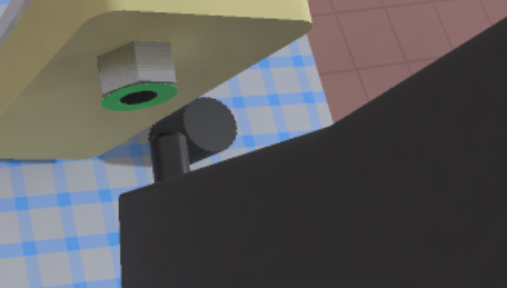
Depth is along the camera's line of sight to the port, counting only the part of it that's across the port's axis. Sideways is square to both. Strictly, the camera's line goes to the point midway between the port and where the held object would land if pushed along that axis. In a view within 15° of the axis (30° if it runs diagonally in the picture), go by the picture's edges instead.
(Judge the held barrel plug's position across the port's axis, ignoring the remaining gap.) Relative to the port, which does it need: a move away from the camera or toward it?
toward
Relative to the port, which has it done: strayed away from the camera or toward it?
away
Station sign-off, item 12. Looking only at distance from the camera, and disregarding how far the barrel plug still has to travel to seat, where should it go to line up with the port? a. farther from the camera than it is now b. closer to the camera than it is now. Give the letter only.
b
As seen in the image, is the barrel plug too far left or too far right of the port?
Too far right
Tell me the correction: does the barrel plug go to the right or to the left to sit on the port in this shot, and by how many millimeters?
To the left, 3 millimeters
